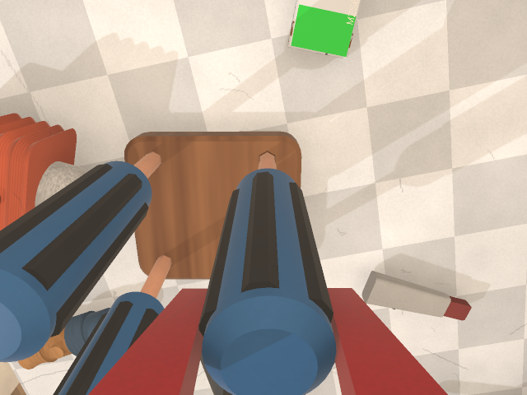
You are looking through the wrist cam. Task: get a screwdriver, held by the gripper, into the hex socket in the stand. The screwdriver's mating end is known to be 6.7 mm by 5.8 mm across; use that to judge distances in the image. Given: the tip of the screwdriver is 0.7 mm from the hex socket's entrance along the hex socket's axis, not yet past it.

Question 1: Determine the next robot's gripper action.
It's lined up and straight, so push it straight in.
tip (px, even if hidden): (267, 160)
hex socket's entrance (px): (267, 159)
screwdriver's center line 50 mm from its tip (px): (267, 206)
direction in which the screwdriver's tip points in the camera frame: [0.00, -0.36, 0.93]
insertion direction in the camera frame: [0.00, -0.36, 0.93]
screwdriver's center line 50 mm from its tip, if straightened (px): (267, 206)
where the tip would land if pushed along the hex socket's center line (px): (267, 159)
